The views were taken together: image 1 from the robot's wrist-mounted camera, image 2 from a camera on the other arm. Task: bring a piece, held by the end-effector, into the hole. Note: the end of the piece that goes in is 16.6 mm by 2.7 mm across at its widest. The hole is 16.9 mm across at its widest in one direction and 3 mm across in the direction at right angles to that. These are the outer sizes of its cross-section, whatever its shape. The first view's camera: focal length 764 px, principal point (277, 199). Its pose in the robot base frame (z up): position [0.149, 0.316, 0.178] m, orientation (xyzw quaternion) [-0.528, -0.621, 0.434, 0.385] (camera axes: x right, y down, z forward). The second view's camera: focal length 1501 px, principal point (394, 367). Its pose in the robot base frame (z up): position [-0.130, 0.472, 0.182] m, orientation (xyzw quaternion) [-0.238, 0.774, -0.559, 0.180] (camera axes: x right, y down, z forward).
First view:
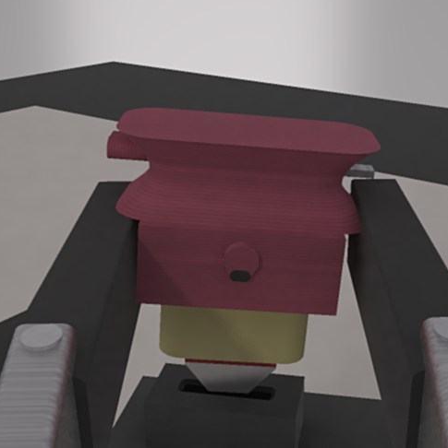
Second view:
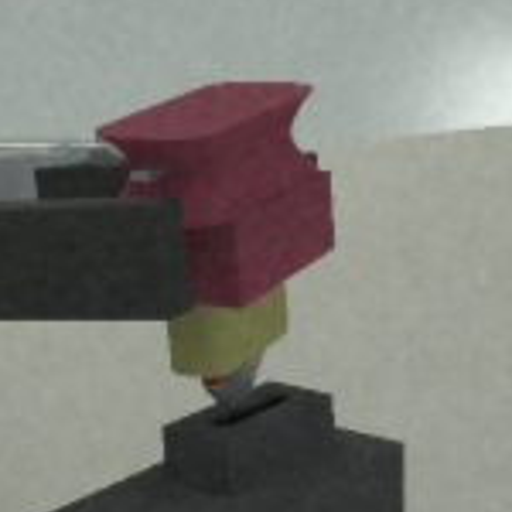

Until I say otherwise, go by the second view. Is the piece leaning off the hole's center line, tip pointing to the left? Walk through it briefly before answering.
Tip at (237, 401)
50 mm back along its center line: (209, 108)
If it were straight, that would be at (222, 105)
The difference has a component of 13.5 px to the left
At about 6.37 px/mm, that's 13.5 / 6.37 = 2.1 mm
Its tail end leans asin(2.1 / 50) = 2° that way, so its tip points to the right
Final answer: no
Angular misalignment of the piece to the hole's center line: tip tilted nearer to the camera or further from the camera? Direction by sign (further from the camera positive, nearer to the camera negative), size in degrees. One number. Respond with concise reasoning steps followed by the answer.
If it were straight, the piece would be seen about 71° from end-on
It's seen about 68° from end-on
Its tail end leans 71 - 68 = 3° nearer to the camera, so its tip points further from the camera
Final answer: 3
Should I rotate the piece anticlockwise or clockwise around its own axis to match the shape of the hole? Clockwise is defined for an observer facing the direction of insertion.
clockwise
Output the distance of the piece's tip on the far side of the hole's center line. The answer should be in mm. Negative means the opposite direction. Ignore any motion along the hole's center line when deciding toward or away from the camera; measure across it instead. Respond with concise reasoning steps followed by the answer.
The second view: tip at (237, 401), hole at (249, 409)
The first view: tip at (228, 390), hole at (226, 389)
Let g be the gap along the axis, d the offset away from the second view's camera, and s the offset to the right in the second view
s ≈ -2.1 mm
In the second view it looks 1.5 mm out along the axis: 0.94 g + 0.33 d = 1.5
In the first view it looks 0.3 mm across the axis (right is positive): -0.87 d - 0.48 s = 0.3
Solving: g = 1.3 mm, d = 0.8 mm
Final answer: 0.8
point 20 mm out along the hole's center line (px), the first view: (226, 293)
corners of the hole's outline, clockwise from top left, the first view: (185, 380), (272, 389), (269, 398), (181, 389)
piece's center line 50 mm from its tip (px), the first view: (249, 130)
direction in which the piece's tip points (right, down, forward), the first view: [-0.09, 0.94, 0.33]
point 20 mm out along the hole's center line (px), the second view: (244, 295)
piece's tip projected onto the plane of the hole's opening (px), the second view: (237, 408)
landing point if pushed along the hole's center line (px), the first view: (228, 395)
